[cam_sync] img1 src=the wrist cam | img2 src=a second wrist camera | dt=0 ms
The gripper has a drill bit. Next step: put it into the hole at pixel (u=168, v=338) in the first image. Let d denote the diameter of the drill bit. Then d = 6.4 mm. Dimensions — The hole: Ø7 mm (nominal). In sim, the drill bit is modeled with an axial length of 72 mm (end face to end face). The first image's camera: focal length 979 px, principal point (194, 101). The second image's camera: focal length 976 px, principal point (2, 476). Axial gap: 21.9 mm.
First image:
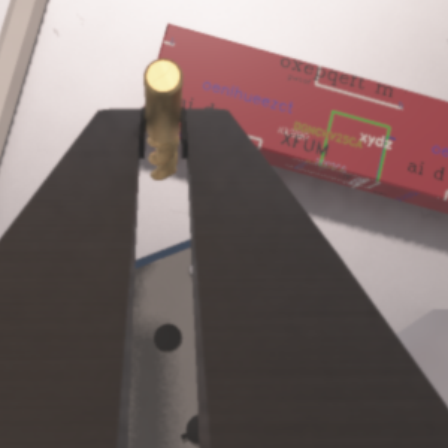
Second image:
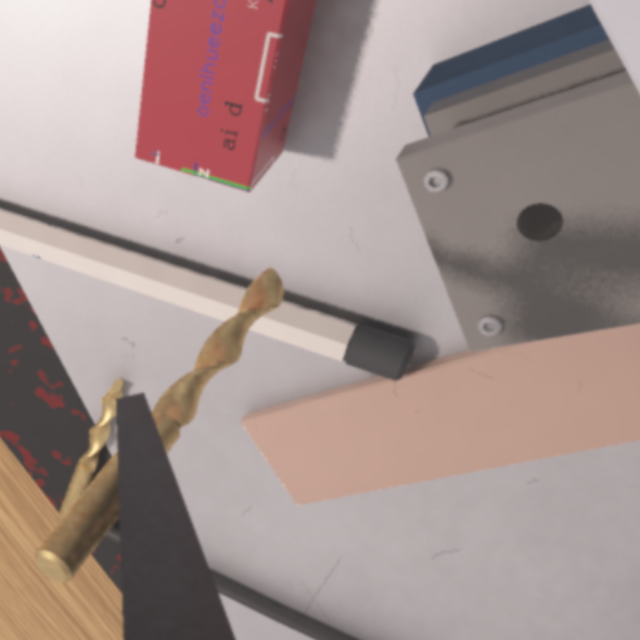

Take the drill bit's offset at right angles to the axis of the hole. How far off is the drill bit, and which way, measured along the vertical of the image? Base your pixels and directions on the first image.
37.6 mm toward the top

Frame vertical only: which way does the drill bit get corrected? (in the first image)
Toward the bottom

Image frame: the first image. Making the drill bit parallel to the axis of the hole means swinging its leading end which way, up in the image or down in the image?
up

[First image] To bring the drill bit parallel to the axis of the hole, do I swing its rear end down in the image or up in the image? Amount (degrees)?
down, 5°

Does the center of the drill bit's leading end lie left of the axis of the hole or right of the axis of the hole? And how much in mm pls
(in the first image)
left, 2.6 mm

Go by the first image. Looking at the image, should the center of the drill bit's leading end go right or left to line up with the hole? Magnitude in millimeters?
right, 2.6 mm

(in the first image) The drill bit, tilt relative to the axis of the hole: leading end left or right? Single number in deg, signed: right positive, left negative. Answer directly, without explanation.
3
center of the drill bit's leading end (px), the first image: (163, 172)
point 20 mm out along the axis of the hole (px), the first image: (173, 341)
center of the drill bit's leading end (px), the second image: (275, 282)
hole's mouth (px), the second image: (539, 222)
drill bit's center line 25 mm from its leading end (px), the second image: (208, 367)
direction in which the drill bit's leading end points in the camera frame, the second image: [0.58, -0.66, 0.49]
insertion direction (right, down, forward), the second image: [0.53, -0.63, 0.57]
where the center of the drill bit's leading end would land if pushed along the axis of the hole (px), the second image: (317, 222)
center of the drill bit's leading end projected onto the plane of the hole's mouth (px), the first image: (158, 184)
